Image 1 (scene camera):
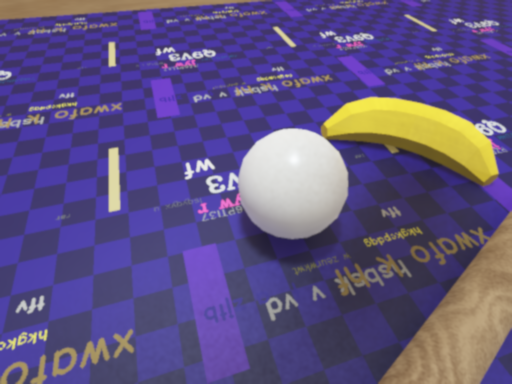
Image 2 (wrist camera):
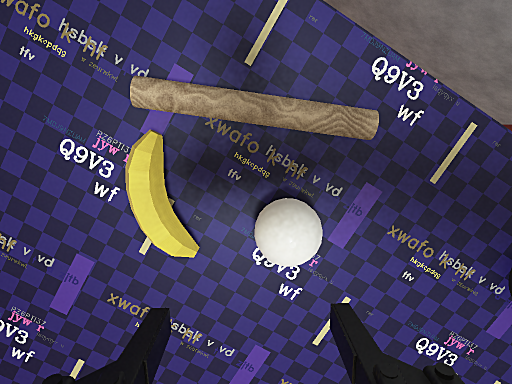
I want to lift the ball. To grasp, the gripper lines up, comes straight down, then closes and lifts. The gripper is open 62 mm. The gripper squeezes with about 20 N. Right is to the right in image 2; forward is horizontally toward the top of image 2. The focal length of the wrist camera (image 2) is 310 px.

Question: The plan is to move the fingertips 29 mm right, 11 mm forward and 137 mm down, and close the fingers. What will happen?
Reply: The fingers miss it, and close on air.

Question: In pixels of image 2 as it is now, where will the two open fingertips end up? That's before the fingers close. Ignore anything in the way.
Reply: (248, 203) and (324, 202)

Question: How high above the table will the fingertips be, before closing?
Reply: 53 mm

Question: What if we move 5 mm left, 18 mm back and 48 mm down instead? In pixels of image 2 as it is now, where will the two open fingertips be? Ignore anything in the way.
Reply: (186, 294) and (298, 291)

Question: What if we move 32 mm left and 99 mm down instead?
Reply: (160, 232) and (248, 230)
